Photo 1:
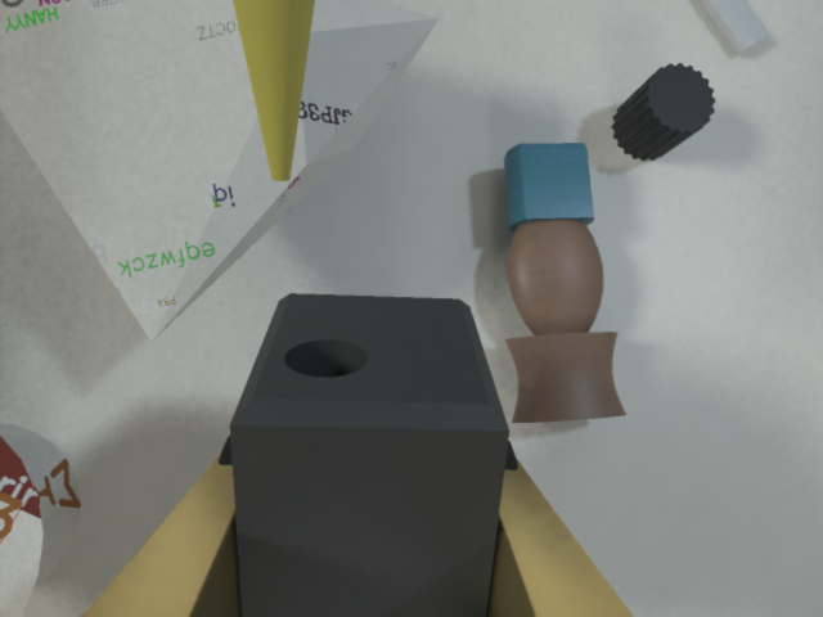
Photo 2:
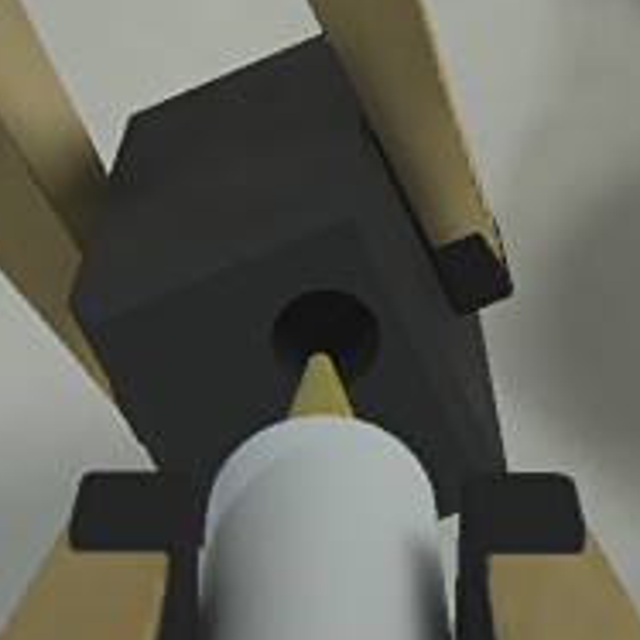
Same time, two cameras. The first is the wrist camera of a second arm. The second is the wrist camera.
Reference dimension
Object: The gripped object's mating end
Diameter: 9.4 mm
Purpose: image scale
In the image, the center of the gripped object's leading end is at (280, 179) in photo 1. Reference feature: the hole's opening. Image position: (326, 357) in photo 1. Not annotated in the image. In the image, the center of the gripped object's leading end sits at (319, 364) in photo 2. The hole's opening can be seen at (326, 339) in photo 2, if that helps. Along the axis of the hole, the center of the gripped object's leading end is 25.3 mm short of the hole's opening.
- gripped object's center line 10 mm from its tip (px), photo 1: (276, 76)
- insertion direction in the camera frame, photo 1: [-0.05, 0.92, 0.39]
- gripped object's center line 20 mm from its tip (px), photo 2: (321, 493)
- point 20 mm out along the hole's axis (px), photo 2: (325, 442)
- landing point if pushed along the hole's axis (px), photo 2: (321, 242)
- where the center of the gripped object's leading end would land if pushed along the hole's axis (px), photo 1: (286, 393)

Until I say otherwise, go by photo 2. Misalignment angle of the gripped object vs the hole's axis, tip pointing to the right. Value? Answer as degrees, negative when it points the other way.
-1

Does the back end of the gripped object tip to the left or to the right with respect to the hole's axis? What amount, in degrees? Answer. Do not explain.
1° right

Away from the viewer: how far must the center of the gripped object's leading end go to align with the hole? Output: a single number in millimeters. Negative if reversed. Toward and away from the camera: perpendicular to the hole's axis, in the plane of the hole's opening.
10

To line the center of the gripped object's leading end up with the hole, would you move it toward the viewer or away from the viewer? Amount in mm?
10 mm away
